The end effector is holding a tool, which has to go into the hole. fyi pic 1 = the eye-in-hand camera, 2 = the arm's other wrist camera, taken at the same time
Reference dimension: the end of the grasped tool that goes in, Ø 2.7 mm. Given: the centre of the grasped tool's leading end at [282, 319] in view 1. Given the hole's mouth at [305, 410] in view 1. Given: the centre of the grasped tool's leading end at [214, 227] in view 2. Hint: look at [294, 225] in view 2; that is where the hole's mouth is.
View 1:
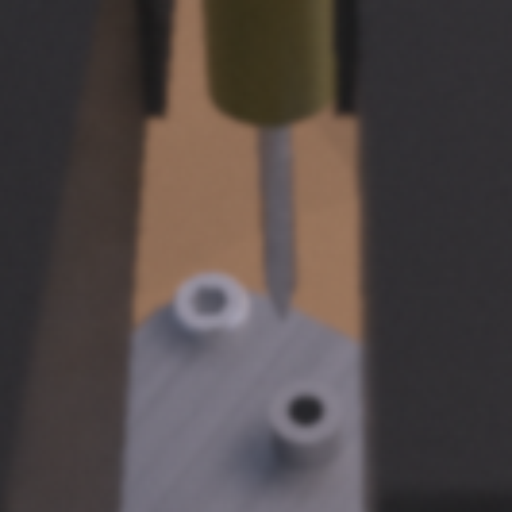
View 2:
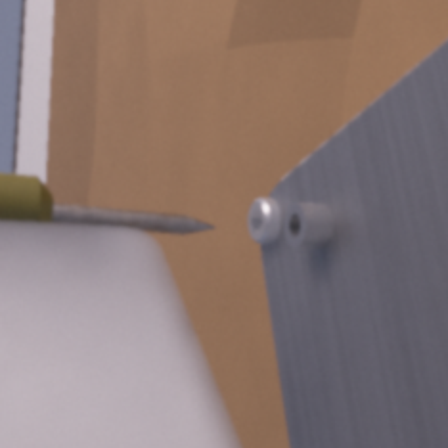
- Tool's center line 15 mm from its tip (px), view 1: [275, 169]
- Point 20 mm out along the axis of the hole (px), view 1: [301, 239]
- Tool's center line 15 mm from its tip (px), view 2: [97, 217]
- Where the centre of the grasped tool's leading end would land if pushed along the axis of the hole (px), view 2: [288, 230]
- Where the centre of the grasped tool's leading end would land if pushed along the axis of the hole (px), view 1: [285, 399]
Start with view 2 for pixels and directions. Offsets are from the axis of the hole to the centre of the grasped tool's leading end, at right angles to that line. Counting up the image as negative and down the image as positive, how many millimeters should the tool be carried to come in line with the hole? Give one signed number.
-1 mm
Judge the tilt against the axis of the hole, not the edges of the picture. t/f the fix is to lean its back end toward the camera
true
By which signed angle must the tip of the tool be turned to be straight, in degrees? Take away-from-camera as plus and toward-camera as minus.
+5°
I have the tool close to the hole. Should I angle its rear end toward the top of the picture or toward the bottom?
Bottom
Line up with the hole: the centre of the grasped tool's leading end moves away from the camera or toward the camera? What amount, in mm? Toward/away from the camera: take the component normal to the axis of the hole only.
Toward, 2 mm
